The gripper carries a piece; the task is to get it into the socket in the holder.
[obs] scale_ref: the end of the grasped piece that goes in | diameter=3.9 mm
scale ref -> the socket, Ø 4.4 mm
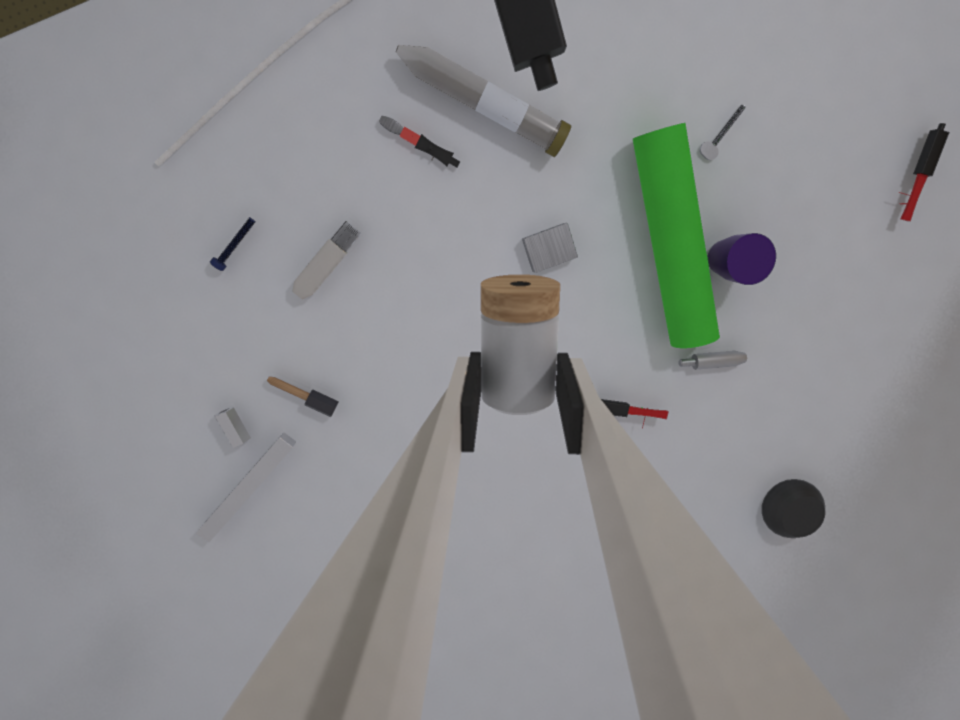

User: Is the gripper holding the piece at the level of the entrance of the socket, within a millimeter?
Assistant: No
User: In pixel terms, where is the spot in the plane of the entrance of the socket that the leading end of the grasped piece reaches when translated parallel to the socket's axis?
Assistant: x=540, y=284
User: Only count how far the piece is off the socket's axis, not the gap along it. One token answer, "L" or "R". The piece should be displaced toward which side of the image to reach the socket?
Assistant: L
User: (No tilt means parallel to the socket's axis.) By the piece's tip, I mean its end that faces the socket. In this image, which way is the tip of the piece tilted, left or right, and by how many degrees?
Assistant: Right, 19 degrees
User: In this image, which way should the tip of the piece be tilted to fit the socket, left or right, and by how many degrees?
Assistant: Left, 19 degrees
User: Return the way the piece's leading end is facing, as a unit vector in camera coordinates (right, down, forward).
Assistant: [0.32, 0.90, 0.28]
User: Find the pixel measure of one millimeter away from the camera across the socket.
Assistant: 1.2
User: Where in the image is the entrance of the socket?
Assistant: x=520, y=283
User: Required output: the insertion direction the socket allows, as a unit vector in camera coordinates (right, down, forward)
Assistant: [0.01, 0.92, 0.39]
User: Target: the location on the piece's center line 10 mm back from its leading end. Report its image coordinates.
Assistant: x=531, y=27
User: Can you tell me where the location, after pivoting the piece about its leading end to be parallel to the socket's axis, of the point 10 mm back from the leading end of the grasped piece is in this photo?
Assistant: x=550, y=22
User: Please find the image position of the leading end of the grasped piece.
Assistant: x=547, y=87
